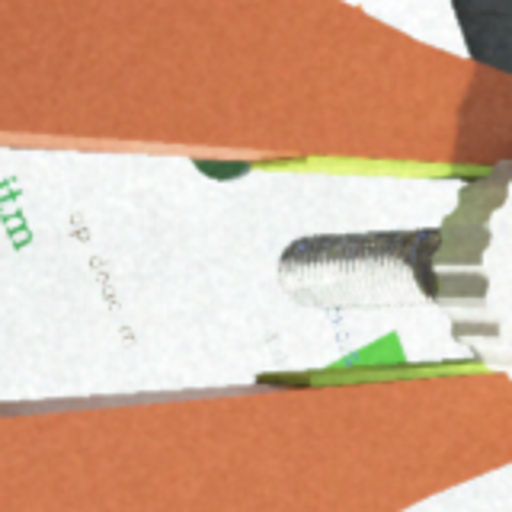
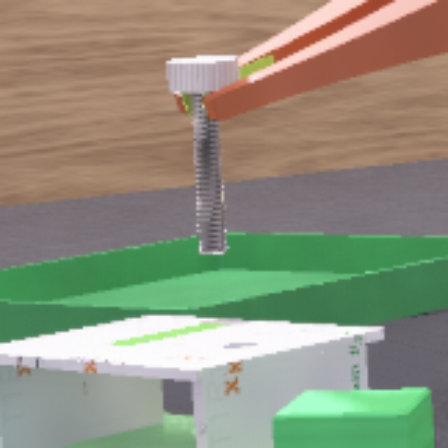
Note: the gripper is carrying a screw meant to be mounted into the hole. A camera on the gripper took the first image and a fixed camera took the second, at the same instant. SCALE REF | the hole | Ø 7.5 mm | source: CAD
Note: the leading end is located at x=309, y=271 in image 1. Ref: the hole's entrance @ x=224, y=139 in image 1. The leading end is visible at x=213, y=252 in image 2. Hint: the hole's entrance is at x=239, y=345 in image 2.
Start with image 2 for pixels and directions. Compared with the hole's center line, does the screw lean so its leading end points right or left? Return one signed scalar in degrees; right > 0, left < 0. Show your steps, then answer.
Leading end at x=213, y=252
30 mm back along its center line: x=205, y=105
If it were straight, that would be at x=202, y=105
The difference has a component of 2.4 px right
At about 4.95 px/mm, that's 2.4 / 4.95 = 0.5 mm
Its tail end leans asin(0.5 / 30) = 1° that way, so its leading end points left
Answer: -1

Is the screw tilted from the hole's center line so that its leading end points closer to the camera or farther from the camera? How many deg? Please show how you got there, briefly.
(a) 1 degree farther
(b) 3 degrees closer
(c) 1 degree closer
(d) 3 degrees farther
If it were straight, the screw would be seen about 84° from end-on
It's seen about 81° from end-on
Its tail end leans 84 - 81 = 3° closer to the camera, so its leading end points farther from the camera
Answer: d

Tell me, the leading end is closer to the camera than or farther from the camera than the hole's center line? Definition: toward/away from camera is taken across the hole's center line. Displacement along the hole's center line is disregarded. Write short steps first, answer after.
Image 2: leading end at x=213, y=252, hole at x=239, y=345
Image 1: leading end at x=309, y=271, hole at x=224, y=139
Let g be the gap along the axis, d the offset away from image 2's camera, and s the offset to the right in image 2
s ≈ -3.9 mm
In image 2 it looks 19.2 mm out along the axis: 0.99 g + 0.14 d = 19.2
In image 1 it looks 10.7 mm across the axis (down is positive): 0.91 d - 0.42 s = 10.7
Solving: g = 18.0 mm, d = 10.0 mm
Answer: farther

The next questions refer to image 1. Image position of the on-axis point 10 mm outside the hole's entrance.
x=269, y=138

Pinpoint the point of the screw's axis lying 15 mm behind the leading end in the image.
x=396, y=270

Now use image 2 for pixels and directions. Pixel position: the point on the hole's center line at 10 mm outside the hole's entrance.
x=235, y=295

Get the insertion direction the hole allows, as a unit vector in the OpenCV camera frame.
[0.07, 0.99, 0.09]

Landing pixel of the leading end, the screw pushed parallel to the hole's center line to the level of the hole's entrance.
x=219, y=339

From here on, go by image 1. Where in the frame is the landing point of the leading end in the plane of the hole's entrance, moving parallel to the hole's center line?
x=225, y=260

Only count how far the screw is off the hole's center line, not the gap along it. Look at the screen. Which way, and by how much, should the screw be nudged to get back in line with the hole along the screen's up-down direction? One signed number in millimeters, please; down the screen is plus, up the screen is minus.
-10.7 mm

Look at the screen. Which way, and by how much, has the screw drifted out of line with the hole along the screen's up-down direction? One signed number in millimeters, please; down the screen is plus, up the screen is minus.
+10.7 mm
